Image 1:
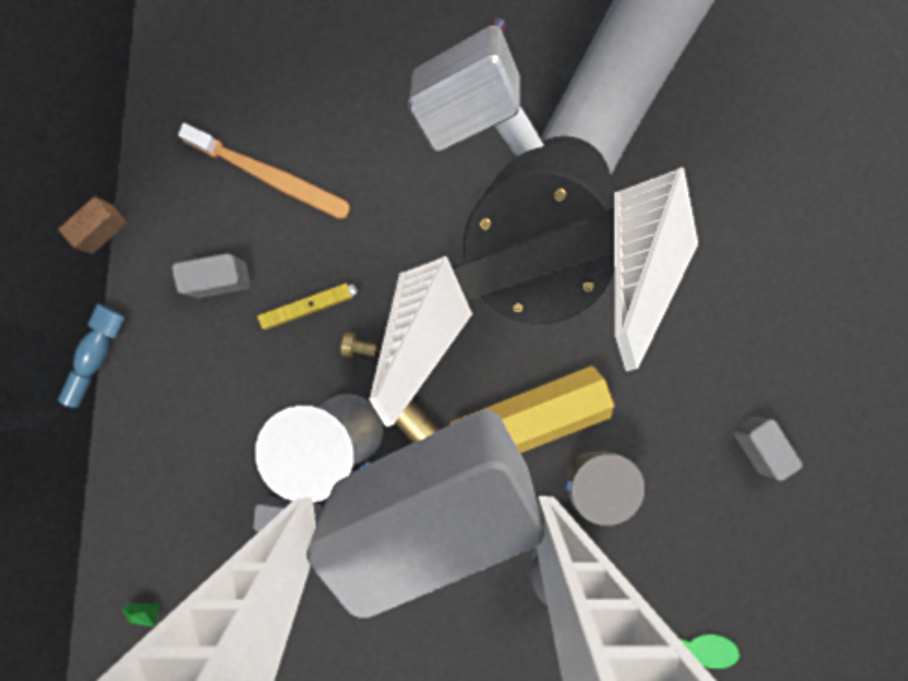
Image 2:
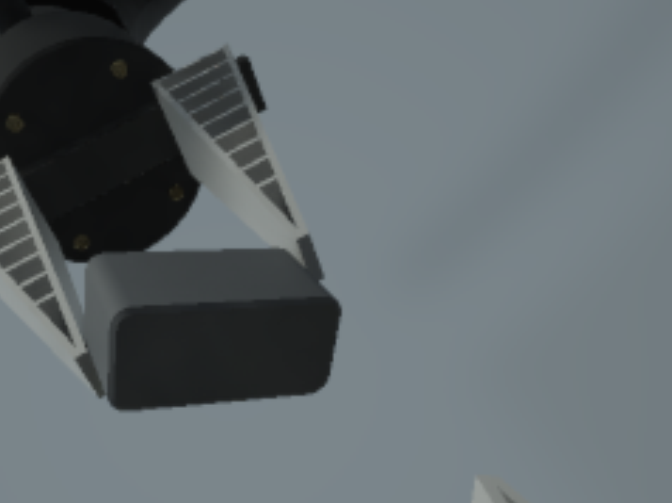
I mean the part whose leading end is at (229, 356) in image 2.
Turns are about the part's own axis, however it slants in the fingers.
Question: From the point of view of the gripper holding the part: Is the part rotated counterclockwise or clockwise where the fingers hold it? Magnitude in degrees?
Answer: 28 deg counterclockwise
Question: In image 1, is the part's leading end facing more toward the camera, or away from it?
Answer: Away
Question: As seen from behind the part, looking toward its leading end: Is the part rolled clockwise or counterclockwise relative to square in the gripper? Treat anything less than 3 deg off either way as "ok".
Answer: Counterclockwise
